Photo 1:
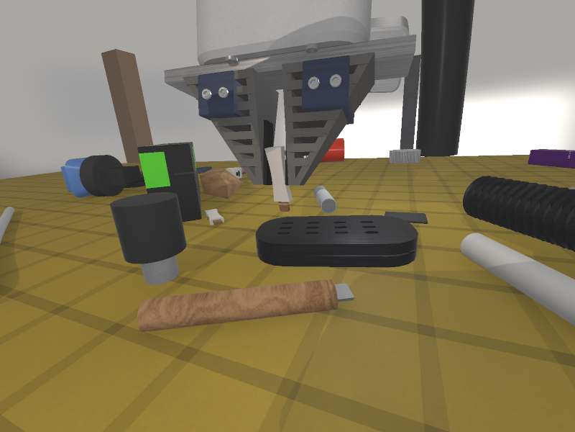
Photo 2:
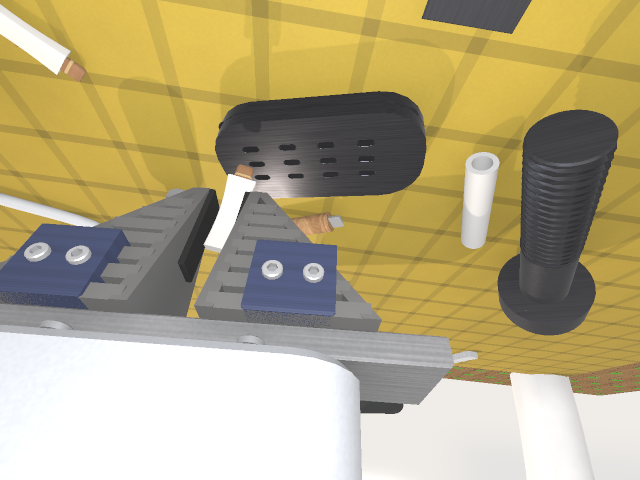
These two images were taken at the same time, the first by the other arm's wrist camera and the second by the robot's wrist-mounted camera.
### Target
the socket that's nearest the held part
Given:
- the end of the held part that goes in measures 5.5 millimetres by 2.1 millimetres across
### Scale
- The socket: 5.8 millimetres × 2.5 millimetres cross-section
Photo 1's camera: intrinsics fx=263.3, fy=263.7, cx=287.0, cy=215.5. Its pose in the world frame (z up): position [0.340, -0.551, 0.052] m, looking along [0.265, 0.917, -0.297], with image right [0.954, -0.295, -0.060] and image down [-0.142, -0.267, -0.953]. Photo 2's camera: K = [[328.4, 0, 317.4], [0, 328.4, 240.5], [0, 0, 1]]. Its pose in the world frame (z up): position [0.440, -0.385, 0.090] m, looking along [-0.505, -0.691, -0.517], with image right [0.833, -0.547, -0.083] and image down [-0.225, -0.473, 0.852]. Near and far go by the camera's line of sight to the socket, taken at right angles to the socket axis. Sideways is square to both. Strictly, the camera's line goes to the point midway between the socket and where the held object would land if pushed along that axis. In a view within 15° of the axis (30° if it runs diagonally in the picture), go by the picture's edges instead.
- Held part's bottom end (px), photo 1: (284, 210)
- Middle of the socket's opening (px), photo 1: (287, 223)
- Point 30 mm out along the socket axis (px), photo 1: (283, 161)
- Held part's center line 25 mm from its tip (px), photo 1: (276, 158)
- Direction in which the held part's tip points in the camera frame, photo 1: [0.15, 0.92, 0.35]
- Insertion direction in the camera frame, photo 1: [0.06, 0.95, 0.30]
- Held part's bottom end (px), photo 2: (246, 167)
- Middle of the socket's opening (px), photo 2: (250, 149)
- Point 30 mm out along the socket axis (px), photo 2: (230, 224)
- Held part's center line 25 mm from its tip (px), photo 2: (224, 235)
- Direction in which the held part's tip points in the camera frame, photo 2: [0.16, -0.88, 0.44]
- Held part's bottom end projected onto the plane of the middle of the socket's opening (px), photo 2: (250, 153)
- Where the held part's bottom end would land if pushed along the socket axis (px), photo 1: (285, 224)
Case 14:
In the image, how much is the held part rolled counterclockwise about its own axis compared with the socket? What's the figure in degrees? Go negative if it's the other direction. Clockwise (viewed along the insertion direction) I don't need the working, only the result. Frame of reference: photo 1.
-26
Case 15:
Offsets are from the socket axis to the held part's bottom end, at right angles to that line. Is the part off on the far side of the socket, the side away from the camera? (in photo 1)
No
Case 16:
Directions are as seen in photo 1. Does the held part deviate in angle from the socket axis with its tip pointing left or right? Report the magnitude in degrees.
Right, 5 degrees
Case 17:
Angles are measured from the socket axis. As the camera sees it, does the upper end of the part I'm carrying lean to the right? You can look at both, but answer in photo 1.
No
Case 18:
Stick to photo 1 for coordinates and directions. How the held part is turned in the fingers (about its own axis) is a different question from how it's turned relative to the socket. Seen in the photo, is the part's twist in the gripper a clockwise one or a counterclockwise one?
It's a clockwise twist.
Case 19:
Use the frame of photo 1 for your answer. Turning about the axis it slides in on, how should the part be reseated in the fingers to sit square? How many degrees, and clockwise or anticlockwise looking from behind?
15 degrees anticlockwise
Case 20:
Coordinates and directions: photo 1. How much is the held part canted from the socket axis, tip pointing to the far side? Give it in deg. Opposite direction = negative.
3
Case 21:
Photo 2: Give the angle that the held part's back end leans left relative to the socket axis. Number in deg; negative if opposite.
2
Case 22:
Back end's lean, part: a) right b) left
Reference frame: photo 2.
b
